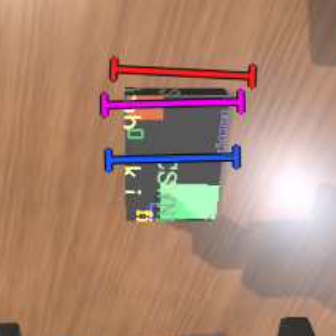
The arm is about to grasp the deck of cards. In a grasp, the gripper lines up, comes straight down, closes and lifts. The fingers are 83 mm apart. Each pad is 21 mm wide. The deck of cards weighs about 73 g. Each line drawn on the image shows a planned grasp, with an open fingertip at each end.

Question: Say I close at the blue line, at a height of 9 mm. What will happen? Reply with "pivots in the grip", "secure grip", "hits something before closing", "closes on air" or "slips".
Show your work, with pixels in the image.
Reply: Open fingertips: (108, 160) and (236, 157)
Way in: clear.
The fingers overlap it by 8 mm from their tips.
Width at the pads: 61 mm
Once gripped, the pads press on it head-on.
Weight: about 73 g
Center of mass: (172, 157), 0 mm horizontally from the middle of where it's gripped
The pads can hold that.
Answer: secure grip
